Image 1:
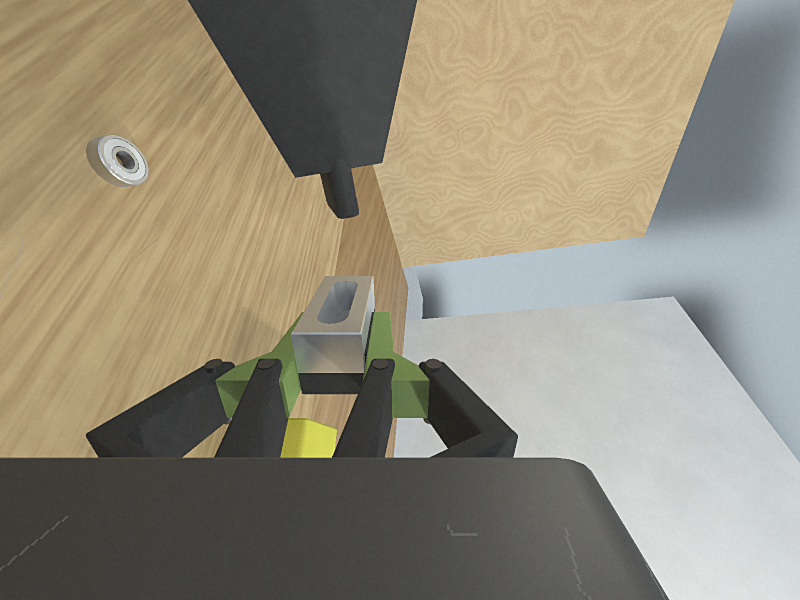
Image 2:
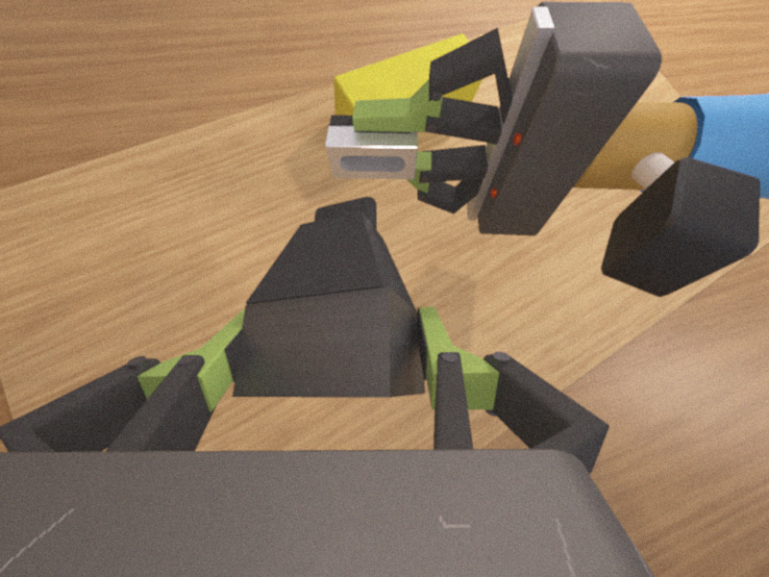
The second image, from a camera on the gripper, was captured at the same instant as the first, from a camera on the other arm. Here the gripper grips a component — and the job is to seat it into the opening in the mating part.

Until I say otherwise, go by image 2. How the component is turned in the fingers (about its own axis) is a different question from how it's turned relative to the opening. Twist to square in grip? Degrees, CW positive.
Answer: +18.9°

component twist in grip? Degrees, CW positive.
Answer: -18.9°

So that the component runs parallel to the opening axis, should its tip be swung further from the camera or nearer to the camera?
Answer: further

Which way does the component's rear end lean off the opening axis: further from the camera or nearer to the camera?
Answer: further

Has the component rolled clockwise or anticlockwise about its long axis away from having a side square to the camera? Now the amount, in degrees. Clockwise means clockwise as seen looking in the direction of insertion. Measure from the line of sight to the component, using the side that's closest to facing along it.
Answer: anticlockwise, 28.6°

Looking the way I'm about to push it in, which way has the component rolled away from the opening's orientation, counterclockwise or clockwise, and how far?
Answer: Counterclockwise, 19.0°.

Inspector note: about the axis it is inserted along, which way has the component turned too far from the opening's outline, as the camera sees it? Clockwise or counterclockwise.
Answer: counterclockwise

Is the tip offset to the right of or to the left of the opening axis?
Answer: left

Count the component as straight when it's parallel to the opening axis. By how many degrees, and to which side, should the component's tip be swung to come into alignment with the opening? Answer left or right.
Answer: 4.1 degrees, right

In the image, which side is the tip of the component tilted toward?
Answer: Left
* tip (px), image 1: [342, 209]
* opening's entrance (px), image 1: [339, 299]
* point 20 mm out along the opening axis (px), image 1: [334, 244]
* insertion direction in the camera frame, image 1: [0.00, 0.90, 0.44]
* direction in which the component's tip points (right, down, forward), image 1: [0.13, 0.87, 0.48]
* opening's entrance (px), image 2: [372, 164]
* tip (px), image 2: [345, 206]
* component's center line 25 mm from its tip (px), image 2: [343, 254]
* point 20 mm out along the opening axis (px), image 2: [369, 193]
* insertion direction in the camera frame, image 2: [0.04, -0.90, 0.43]
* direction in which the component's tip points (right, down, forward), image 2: [-0.01, -0.95, 0.31]
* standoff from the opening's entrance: 29 mm
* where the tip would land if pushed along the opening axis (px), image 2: [350, 161]
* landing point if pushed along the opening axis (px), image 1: [348, 286]

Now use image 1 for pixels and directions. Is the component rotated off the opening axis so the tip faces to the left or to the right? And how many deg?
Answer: right, 7.6°

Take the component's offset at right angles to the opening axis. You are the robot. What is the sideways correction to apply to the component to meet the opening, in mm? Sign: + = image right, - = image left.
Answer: -4 mm

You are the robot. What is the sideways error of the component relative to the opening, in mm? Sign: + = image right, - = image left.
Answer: +4 mm
